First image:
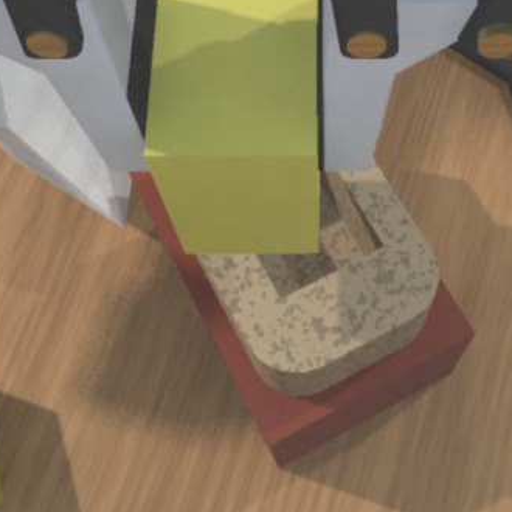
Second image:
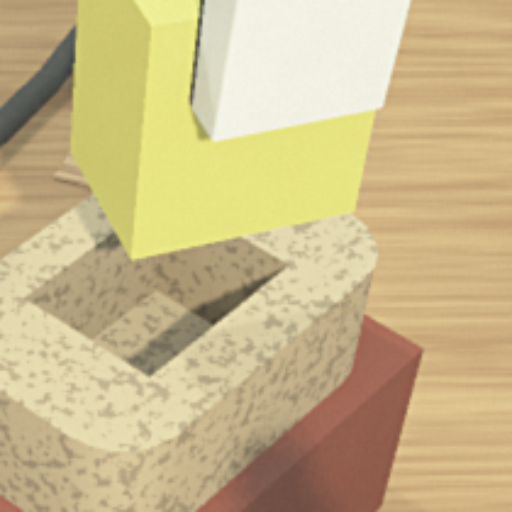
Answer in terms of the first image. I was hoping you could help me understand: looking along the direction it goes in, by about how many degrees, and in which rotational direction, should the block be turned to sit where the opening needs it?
28.7° counterclockwise
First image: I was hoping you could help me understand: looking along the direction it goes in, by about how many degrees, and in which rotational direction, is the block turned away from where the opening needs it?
28.7° clockwise
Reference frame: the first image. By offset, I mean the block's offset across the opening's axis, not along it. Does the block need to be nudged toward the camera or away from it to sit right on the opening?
Away from it
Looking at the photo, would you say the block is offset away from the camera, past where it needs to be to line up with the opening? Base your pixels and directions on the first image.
No
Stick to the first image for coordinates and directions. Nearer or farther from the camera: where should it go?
farther
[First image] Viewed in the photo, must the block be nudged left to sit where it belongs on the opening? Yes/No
No
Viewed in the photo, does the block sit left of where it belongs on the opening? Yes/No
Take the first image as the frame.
Yes
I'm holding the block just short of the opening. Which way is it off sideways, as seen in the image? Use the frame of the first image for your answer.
Left.
